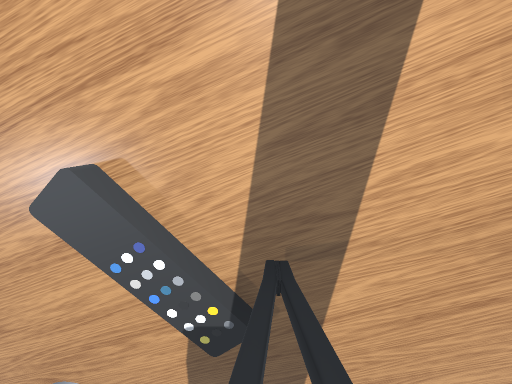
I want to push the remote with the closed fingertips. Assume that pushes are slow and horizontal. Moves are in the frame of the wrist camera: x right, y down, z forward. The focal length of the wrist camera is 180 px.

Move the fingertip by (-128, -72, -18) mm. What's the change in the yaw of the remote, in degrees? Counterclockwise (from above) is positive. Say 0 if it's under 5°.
0

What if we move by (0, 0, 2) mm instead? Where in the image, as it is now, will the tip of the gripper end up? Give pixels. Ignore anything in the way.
(276, 266)

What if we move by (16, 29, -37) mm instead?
(323, 368)

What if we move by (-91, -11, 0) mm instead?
(135, 249)
